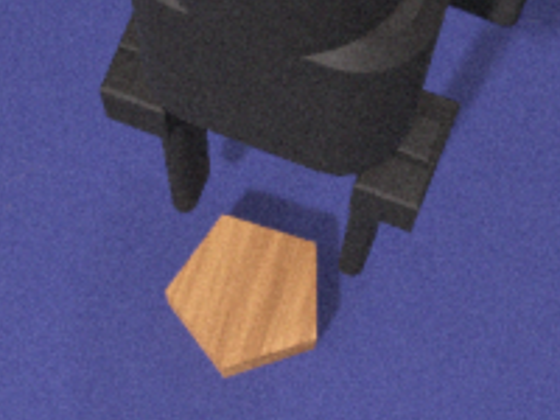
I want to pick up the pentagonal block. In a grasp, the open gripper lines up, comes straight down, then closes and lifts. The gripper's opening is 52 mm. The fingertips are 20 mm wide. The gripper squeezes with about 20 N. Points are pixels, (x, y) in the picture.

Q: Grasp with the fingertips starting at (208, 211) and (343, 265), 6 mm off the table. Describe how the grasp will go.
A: It's held firmly, and lifts cleanly.
